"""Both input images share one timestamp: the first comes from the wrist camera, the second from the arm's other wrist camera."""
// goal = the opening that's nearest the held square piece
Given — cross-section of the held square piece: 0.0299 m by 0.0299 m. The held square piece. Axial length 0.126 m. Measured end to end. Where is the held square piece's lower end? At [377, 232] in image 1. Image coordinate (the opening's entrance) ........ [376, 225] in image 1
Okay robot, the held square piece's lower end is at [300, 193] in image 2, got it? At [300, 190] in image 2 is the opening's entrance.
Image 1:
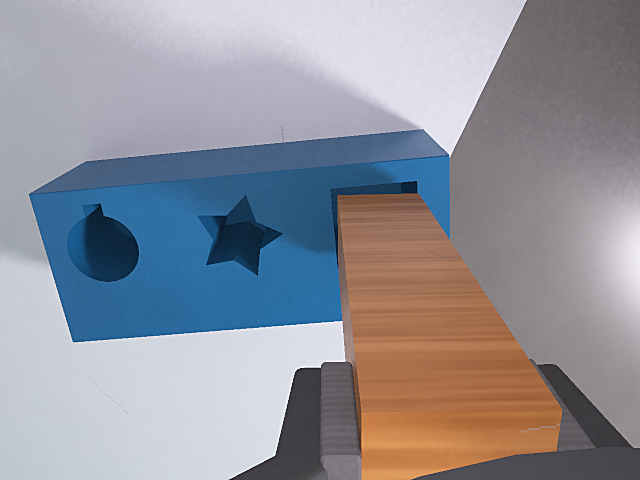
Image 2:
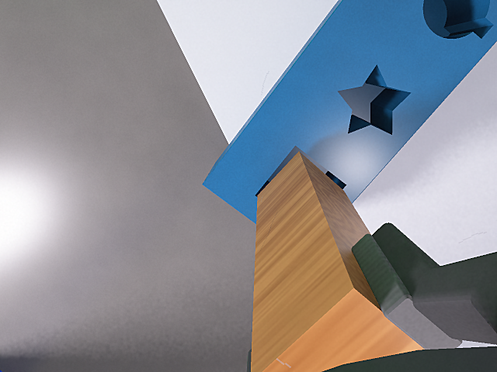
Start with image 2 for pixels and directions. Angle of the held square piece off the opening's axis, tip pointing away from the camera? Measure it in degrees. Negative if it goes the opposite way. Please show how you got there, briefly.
If it were straight, the held square piece would be seen about 17° from end-on
It's seen about 18° from end-on
Its rear end leans 18 - 17 = 1° away from the camera, so its tip points towards the camera
=> -1
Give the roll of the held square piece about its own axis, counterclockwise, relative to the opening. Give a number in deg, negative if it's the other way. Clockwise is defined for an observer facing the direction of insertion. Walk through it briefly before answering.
Across its tip, its midline runs from [279, 214] to [321, 171]
Matched to the opening, that would run from [281, 215] to [320, 169]
So it's rolled about 4° clockwise
=> -4
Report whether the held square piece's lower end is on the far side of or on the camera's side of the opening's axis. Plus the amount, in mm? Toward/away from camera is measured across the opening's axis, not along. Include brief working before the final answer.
Image 2: tip at [300, 193], opening at [300, 190]
Image 1: tip at [377, 232], opening at [376, 225]
Let g be the gap along the axis, d the offset away from image 2's camera, and s the offset to the right in image 2
s ≈ -0.2 mm
In image 2 it looks 1.4 mm out along the axis: 0.29 g + 0.96 d = 1.4
In image 1 it looks 2.8 mm out along the axis: 0.35 g - 0.59 d - 0.72 s = 2.8
Solving: g = 6.7 mm, d = -0.6 mm
=> Camera's side, 0.6 mm
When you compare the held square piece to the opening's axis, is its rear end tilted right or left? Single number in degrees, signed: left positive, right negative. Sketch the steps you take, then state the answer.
Tip at [300, 193]
50 mm back along its center line: [311, 233]
If it were straight, that would be at [308, 231]
The difference has a component of 2.4 px right
At about 2.68 px/mm, that's 2.4 / 2.68 = 0.9 mm
Its rear end leans asin(0.9 / 50) = 1° that way, so its tip points left
=> -1
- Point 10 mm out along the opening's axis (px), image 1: [378, 234]
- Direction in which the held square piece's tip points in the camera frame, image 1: [0.01, -0.33, 0.94]
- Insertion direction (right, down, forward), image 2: [0.07, -0.26, 0.96]
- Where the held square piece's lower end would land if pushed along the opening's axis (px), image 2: [299, 189]
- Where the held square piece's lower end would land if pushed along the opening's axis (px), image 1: [375, 226]
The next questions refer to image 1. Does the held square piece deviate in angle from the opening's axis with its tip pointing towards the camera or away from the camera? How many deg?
Away, 2 deg
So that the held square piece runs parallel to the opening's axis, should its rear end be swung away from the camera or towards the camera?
Away
